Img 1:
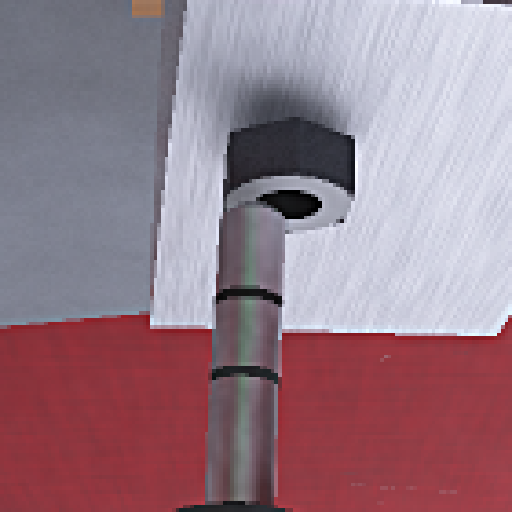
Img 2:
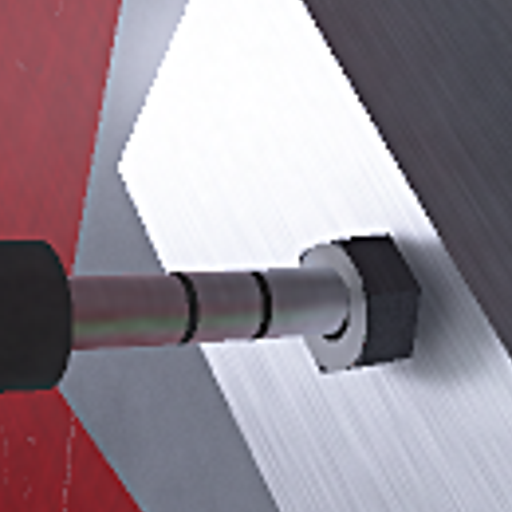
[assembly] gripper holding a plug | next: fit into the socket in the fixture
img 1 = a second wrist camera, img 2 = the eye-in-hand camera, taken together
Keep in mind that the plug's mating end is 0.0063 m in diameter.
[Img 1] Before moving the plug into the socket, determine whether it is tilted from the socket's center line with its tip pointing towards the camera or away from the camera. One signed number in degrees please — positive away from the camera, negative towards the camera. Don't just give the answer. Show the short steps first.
Tip at (254,211)
20 mm back along its center line: (243,413)
If it were straight, that would be at (255,411)
The difference has a component of 1.5 px away from the camera
At about 3.55 px/mm, that's 1.5 / 3.55 = 0.4 mm
Its back end leans asin(0.4 / 20) = 1° that way, so its tip points towards the camera
Answer: -1

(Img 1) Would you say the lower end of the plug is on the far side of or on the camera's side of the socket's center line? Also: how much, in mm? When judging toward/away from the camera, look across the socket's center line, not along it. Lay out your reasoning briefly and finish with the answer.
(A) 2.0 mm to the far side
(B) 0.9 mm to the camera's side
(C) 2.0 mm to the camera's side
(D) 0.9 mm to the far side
Img 1: tip at (254,211), socket at (288,204)
Img 2: tip at (336,299), socket at (330,307)
Let g be the gap along the axis, d the offset away from img 1's camera, and s the offset to the right in img 1
s ≈ -3.3 mm
In img 1 it looks 0.6 mm out along the axis: 0.9 g + 0.44 d + 0.01 s = 0.6
In img 2 it looks -0.6 mm across the axis (down is positive): -0.76 d + 0.65 s = -0.6
Solving: g = 1.7 mm, d = -2.0 mm
Answer: C

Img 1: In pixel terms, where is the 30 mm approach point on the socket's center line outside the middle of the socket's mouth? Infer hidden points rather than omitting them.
(293,506)

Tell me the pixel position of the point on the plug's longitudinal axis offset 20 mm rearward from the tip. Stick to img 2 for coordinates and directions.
(145,310)

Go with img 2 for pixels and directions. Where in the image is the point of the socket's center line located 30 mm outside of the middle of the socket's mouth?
(40,340)

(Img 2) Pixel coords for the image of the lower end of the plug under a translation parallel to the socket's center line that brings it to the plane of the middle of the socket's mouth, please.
(351,297)

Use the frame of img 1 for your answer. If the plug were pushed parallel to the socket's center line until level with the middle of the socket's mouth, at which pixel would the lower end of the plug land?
(254,195)
